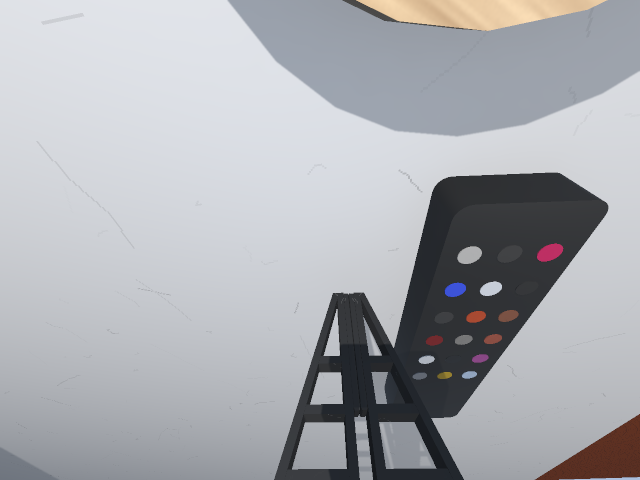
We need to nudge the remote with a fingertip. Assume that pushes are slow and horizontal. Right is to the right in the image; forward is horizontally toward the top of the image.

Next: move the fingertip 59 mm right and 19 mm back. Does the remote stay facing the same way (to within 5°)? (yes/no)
no

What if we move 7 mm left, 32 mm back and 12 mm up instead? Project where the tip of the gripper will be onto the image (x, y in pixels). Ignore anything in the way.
(330, 365)

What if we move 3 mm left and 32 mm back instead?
(338, 340)

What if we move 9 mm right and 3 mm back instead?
(369, 302)
